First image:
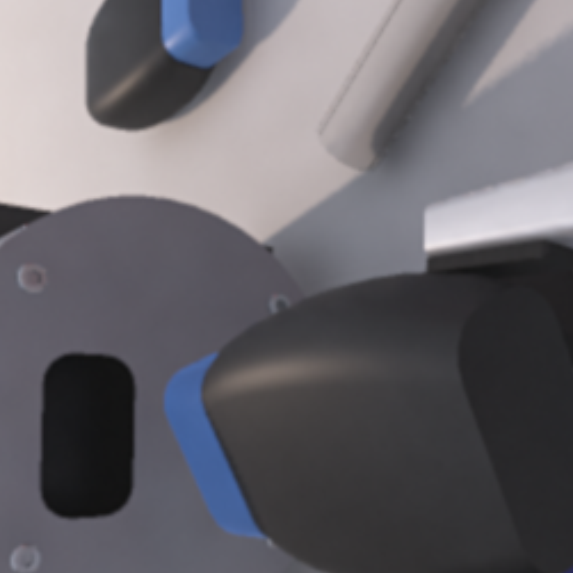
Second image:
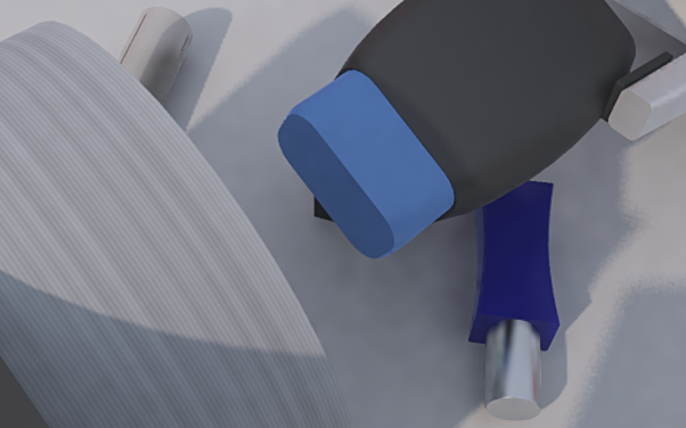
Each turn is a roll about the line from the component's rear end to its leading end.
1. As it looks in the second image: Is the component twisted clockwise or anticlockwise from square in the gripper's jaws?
clockwise
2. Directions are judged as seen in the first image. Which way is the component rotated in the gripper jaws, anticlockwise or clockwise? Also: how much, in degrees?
anticlockwise, 26 deg
